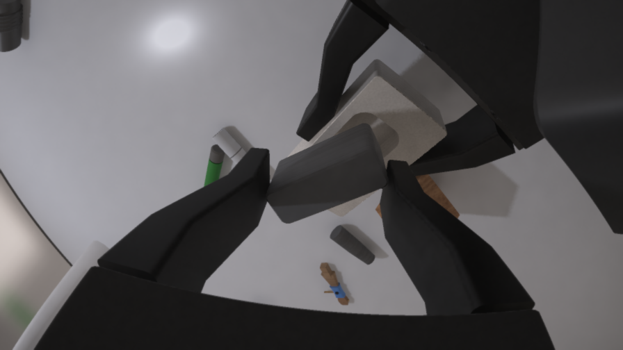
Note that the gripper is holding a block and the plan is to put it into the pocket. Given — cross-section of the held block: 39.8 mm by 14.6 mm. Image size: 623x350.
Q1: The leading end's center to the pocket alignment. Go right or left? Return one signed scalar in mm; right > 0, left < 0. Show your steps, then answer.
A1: Leading end at (328, 157), pocket at (346, 159)
Gap along the axis ≈ 5.6 mm
Pushed straight in, it lands at (330, 148)
Its miss has a component of 17.5 px left
Scale that way ≈ 2.46 px/mm
Offset = 17.5 / 2.46 = 7.1 mm
Answer: +7.1
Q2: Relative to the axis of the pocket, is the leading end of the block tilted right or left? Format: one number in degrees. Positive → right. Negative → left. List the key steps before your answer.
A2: Leading end at (328, 157)
20 mm back along its center line: (325, 183)
If it were straight, that would be at (322, 194)
The difference has a component of 2.4 px right
At about 2.97 px/mm, that's 2.4 / 2.97 = 0.8 mm
Its rear end leans asin(0.8 / 20) = 2° that way, so its leading end points left
Answer: -2
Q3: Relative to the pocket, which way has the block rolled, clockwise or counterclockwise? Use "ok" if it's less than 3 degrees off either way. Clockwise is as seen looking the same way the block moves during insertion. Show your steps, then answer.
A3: Across its leading end, its midline runs from (286, 175) to (373, 137)
Matched to the pocket, that would run from (300, 189) to (359, 120)
So it's rolled about 26° clockwise
Answer: clockwise
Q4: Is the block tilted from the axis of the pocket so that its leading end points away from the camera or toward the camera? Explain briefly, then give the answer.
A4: Leading end at (328, 157)
20 mm back along its center line: (325, 183)
If it were straight, that would be at (322, 194)
The difference has a component of 9.9 px toward the camera
At about 2.05 px/mm, that's 9.9 / 2.05 = 4.8 mm
Its rear end leans asin(4.8 / 20) = 14° that way, so its leading end points away from the camera
Answer: away
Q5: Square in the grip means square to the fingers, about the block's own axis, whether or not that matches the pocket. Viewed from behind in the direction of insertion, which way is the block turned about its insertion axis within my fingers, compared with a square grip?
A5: Anticlockwise
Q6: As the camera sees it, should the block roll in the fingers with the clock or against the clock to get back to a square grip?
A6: with the clock
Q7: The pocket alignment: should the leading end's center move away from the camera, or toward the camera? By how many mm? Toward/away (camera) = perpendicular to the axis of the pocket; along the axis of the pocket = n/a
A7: away, 4.6 mm
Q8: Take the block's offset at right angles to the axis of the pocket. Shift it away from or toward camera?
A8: Away
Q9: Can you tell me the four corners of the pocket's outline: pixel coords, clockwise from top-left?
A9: (362, 106), (406, 138), (333, 200), (293, 177)
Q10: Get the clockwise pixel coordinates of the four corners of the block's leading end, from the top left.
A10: (278, 162), (366, 122), (380, 151), (294, 187)
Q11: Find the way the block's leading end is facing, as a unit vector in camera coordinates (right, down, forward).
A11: [0.09, -0.49, 0.87]
